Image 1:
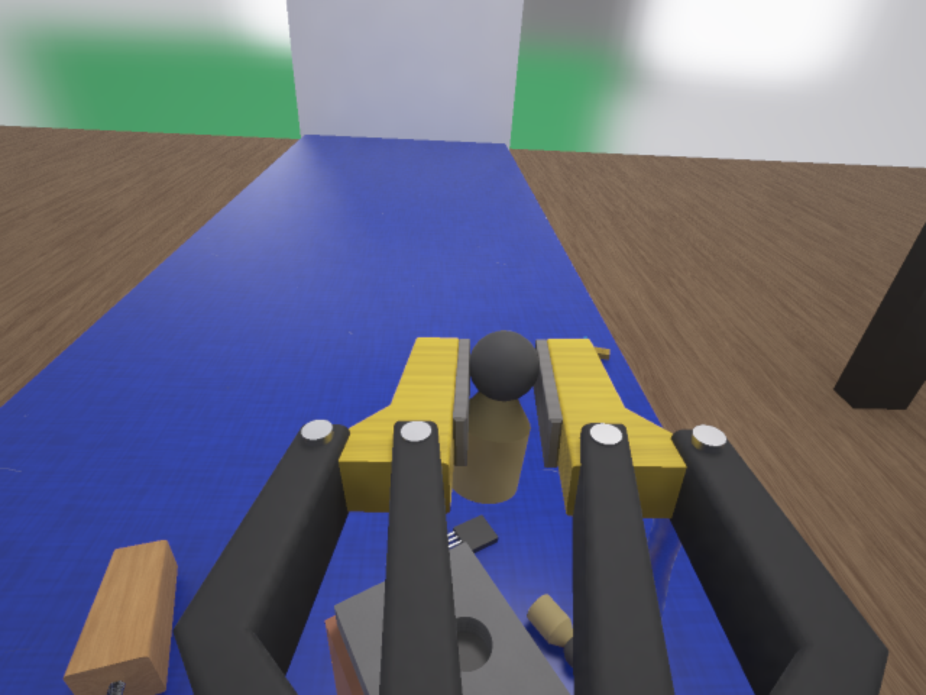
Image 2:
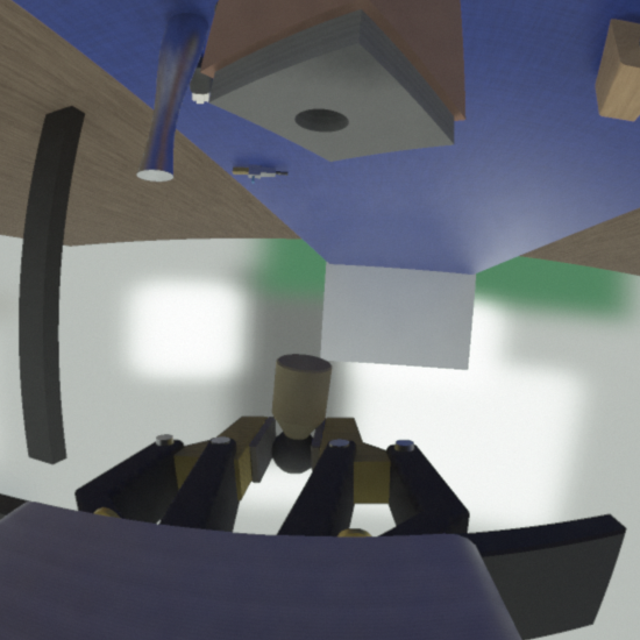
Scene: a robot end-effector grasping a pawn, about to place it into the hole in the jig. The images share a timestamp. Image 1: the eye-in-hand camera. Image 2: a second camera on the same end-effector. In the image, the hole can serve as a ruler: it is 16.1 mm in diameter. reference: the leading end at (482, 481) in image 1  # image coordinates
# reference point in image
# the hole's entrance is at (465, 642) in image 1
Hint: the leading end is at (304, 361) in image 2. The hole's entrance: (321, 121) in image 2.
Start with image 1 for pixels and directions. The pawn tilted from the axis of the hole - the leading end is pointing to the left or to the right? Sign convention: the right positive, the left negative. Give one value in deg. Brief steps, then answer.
Leading end at (482, 481)
30 mm back along its center line: (505, 358)
If it were straight, that would be at (493, 369)
The difference has a component of 10.7 px to the right
At about 5.2 px/mm, that's 10.7 / 5.2 = 2.1 mm
Its rear end leans asin(2.1 / 30) = 4° that way, so its leading end points to the left
Answer: -4

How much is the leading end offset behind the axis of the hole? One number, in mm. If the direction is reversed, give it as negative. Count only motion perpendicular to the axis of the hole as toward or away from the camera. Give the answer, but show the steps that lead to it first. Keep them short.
Image 1: leading end at (482, 481), hole at (465, 642)
Image 2: leading end at (304, 361), hole at (321, 121)
Let g be the gap along the axis, d the offset away from image 1's camera, and s the offset to the right in image 1
s ≈ -0.1 mm
In image 1 it looks 31.0 mm out along the axis: 0.46 g + 0.89 d = 31.0
In image 2 it looks 62.8 mm out along the axis: 0.89 g + 0.45 d + 0.01 s = 62.8
Solving: g = 71.7 mm, d = -2.2 mm
Answer: -2.2

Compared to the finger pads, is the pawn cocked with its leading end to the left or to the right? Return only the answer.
Left

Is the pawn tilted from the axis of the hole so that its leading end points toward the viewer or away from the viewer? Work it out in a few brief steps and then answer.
Leading end at (482, 481)
30 mm back along its center line: (505, 358)
If it were straight, that would be at (493, 369)
The difference has a component of 14.6 px away from the viewer
At about 2.91 px/mm, that's 14.6 / 2.91 = 5.0 mm
Its rear end leans asin(5.0 / 30) = 10° that way, so its leading end points toward the viewer
Answer: Toward
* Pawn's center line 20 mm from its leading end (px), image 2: (297, 426)
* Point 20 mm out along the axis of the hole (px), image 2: (316, 182)
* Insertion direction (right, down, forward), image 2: [0.06, -0.99, -0.12]
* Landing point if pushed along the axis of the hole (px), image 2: (322, 118)
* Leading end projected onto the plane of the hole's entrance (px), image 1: (464, 650)

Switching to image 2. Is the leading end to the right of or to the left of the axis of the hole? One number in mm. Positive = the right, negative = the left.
0.1

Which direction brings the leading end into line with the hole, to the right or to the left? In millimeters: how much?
0.1 mm left
